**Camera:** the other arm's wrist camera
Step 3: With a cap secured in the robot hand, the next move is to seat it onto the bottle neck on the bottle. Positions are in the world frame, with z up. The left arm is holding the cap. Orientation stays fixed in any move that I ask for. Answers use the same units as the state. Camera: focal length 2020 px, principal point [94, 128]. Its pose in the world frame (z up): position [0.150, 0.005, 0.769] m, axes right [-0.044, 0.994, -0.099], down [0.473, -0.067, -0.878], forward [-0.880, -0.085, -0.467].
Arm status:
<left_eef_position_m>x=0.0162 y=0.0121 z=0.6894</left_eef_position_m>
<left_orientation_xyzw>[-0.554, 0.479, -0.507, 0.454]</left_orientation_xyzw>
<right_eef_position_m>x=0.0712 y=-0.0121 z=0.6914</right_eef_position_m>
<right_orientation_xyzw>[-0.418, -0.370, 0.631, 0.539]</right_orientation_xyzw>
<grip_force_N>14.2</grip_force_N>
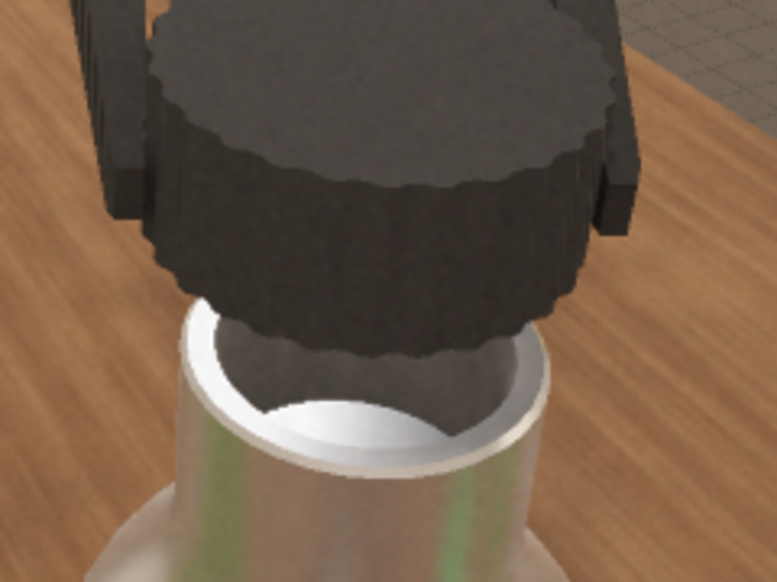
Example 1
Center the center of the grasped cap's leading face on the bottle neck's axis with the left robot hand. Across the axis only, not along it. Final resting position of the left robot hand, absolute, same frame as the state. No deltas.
x=0.0168 y=0.0134 z=0.6892

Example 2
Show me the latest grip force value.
14.2 N

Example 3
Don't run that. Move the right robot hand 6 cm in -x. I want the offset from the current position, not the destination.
x=-0.0600 y=0.0000 z=0.0000
